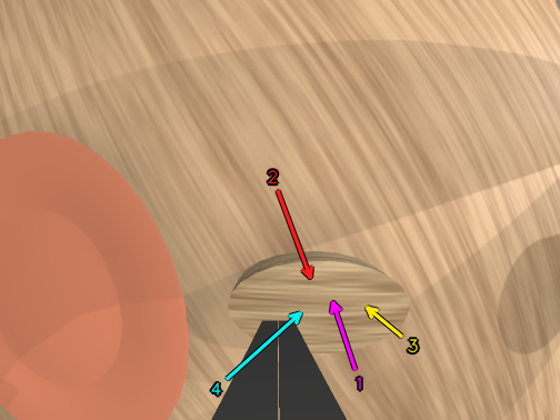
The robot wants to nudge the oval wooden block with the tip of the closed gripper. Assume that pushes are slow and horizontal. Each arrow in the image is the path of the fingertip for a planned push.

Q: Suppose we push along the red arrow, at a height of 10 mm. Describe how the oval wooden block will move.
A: It slides along with almost no turn.

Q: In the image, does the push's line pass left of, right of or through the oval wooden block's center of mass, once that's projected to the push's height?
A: Through it

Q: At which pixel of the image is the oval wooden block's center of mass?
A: (318, 300)
